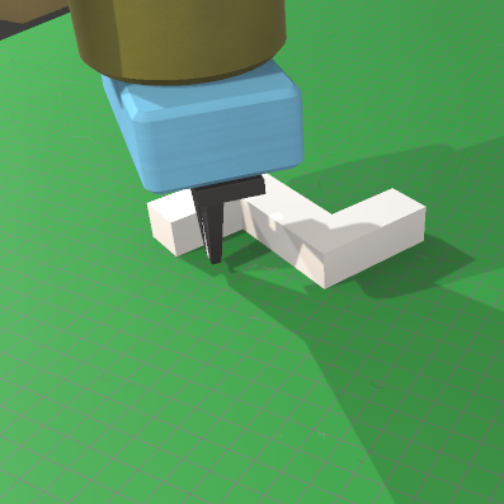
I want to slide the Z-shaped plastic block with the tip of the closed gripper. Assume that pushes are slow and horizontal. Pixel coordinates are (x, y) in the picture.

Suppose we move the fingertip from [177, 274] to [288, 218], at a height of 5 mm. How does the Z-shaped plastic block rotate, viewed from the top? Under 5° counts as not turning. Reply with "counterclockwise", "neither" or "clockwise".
clockwise
